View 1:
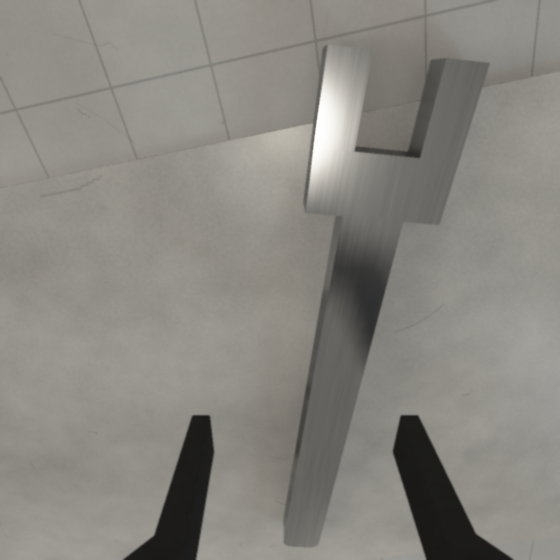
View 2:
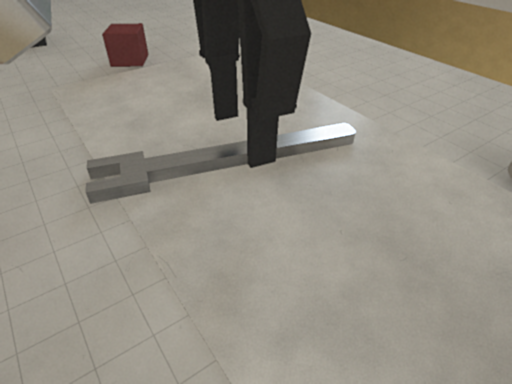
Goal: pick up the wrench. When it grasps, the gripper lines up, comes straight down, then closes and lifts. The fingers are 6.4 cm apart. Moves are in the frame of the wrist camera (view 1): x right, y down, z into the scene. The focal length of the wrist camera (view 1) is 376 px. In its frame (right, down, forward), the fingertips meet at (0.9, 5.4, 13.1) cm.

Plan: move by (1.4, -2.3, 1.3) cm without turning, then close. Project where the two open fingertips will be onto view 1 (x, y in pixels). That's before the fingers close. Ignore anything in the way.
(254, 361) and (421, 361)

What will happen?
It's held firmly, and lifts cleanly.
